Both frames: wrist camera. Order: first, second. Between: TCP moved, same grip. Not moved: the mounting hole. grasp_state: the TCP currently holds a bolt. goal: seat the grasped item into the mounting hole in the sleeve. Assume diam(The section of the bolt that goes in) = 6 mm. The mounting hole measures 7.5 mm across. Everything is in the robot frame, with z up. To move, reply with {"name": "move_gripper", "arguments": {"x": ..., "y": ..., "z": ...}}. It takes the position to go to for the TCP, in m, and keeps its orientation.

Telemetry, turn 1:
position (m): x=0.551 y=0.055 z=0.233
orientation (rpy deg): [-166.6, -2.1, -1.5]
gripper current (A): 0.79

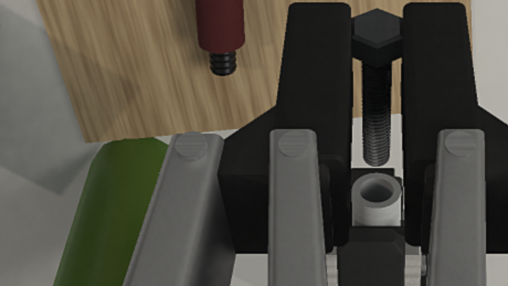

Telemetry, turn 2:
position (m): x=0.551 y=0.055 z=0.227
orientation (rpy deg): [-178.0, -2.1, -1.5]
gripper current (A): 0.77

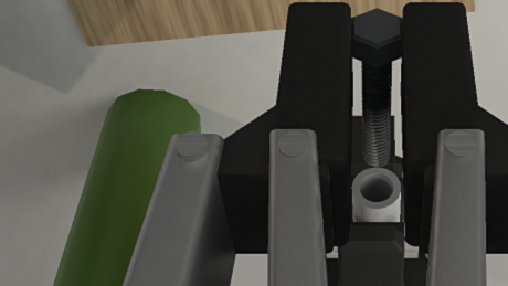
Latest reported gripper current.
0.77 A
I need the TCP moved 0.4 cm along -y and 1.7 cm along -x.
{"name": "move_gripper", "arguments": {"x": 0.534, "y": 0.051, "z": 0.227}}
